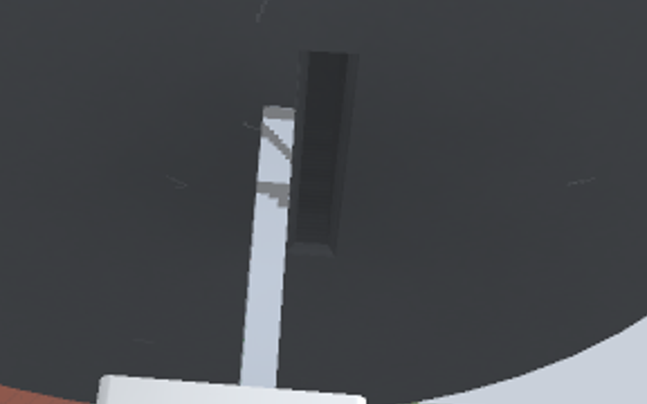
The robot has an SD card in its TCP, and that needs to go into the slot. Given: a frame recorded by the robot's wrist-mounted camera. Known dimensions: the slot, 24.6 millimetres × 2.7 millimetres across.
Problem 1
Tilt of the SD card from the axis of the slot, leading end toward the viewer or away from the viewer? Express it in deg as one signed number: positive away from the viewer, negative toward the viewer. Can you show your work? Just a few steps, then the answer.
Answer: Leading end at [270, 191]
10 mm back along its center line: [260, 314]
If it were straight, that would be at [261, 308]
The difference has a component of 7.1 px away from the viewer
At about 7.05 px/mm, that's 7.1 / 7.05 = 1.0 mm
Its tail end leans asin(1.0 / 10) = 6° that way, so its leading end points toward the viewer
Answer: -6
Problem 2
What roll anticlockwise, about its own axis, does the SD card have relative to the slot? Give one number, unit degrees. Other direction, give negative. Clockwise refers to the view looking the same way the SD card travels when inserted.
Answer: -2
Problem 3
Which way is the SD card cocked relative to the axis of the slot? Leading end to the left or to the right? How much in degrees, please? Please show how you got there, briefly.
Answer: Leading end at [270, 191]
10 mm back along its center line: [260, 314]
If it were straight, that would be at [261, 308]
The difference has a component of 0.8 px to the left
At about 14.19 px/mm, that's 0.8 / 14.19 = 0.1 mm
Its tail end leans asin(0.1 / 10) = 1° that way, so its leading end points to the right
Answer: Right, 1°
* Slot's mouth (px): [318, 163]
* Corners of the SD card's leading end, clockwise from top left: [263, 104], [295, 106], [275, 262], [249, 260]
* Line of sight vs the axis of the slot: 54°
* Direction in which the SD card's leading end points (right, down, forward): [0.07, -0.88, 0.48]
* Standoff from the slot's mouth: 2.8 mm
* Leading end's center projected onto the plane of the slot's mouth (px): [272, 161]
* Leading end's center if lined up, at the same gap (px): [317, 194]
